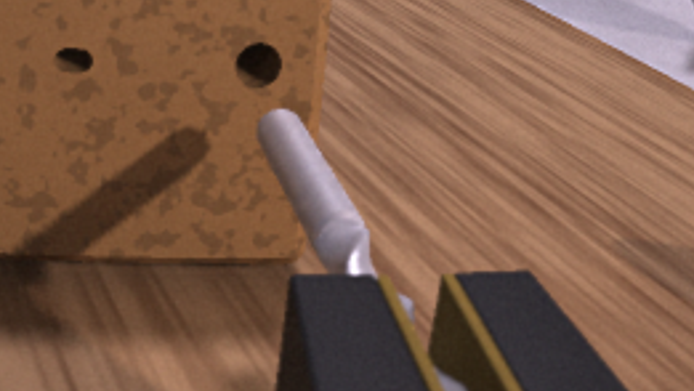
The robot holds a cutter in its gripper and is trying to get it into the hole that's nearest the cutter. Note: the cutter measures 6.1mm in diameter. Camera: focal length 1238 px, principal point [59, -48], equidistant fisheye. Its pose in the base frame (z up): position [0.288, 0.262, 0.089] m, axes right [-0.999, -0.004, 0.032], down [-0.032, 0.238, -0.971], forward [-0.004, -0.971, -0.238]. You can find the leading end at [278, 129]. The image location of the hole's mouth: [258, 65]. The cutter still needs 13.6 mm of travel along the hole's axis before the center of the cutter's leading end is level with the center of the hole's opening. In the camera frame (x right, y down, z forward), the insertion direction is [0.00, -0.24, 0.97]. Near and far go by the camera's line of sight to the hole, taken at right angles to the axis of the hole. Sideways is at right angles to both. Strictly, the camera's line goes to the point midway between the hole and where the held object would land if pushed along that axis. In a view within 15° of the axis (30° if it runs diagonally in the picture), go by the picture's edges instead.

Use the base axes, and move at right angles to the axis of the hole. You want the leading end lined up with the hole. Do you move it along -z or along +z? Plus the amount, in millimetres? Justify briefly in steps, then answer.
Move right ≈ 1.1 mm, along [-0.89, 0.00, 0.46]
Move farther from the camera ≈ -4.1 mm, along [-0.46, 0.00, -0.89]
z: 1.1 × 0.46 + -4.1 × -0.89 = 4.2 mm
Final answer: 4.2 mm +z
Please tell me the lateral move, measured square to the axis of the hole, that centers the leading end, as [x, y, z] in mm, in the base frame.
[0.9, 0.0, 4.1]
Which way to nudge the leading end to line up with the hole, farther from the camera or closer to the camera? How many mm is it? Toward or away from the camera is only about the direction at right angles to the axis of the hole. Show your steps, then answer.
Leading end at [278, 129], hole at [258, 65]
Gap along the axis ≈ 13.6 mm
Pushed straight in, it lands at [262, 93]
Its miss has a component of 26.9 px farther from the camera
Scale that way ≈ 6.62 px/mm
Offset = 26.9 / 6.62 = 4.1 mm
Final answer: 4.1 mm closer
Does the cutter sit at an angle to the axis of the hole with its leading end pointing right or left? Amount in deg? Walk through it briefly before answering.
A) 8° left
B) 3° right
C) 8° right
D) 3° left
Leading end at [278, 129]
30 mm back along its center line: [336, 231]
If it were straight, that would be at [322, 232]
The difference has a component of 13.1 px right
At about 9.26 px/mm, that's 13.1 / 9.26 = 1.4 mm
Its rear end leans asin(1.4 / 30) = 3° that way, so its leading end points left
Final answer: D
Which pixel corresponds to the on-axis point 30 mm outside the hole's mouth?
[296, 148]
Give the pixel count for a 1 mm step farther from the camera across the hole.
6.7
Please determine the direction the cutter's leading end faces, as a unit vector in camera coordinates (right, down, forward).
[-0.05, -0.24, 0.97]
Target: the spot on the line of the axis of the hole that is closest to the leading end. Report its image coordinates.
[274, 99]
